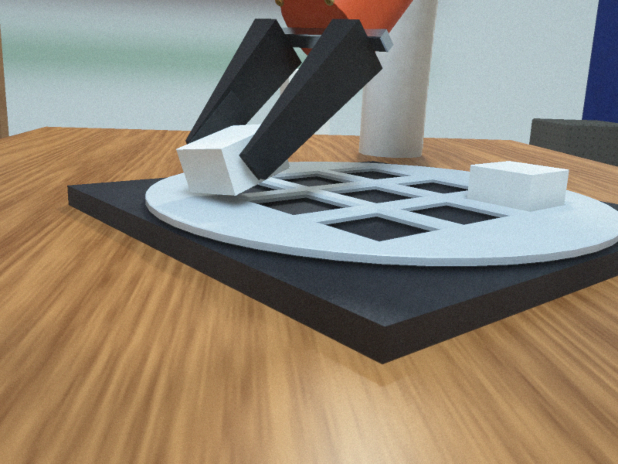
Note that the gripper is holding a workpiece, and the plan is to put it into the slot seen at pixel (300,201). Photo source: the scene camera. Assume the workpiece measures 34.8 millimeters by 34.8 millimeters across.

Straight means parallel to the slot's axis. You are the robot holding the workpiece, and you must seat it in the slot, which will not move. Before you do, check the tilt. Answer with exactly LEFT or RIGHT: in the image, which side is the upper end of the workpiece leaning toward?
LEFT

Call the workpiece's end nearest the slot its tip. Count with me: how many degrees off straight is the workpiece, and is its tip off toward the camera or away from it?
6 degrees, away from the camera.

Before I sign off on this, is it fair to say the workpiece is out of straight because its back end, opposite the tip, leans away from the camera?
No

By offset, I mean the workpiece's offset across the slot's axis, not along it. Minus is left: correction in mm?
29.0 mm
